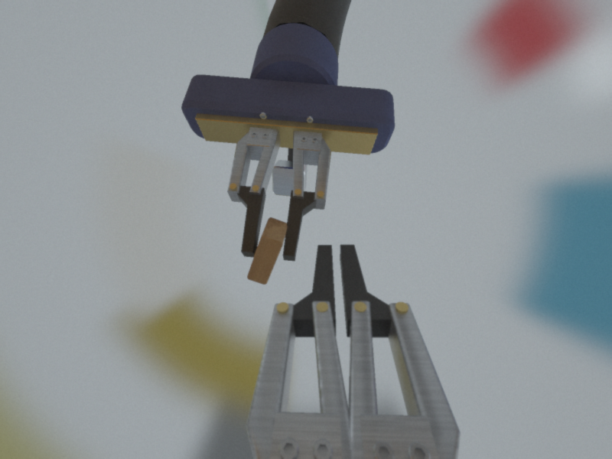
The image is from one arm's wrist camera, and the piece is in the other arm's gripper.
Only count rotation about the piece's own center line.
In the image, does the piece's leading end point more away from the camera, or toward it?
Toward
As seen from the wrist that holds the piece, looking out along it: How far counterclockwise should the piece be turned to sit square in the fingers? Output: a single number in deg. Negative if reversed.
-17.0
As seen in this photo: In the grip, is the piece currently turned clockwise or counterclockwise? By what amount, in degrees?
Clockwise, 17.0 degrees
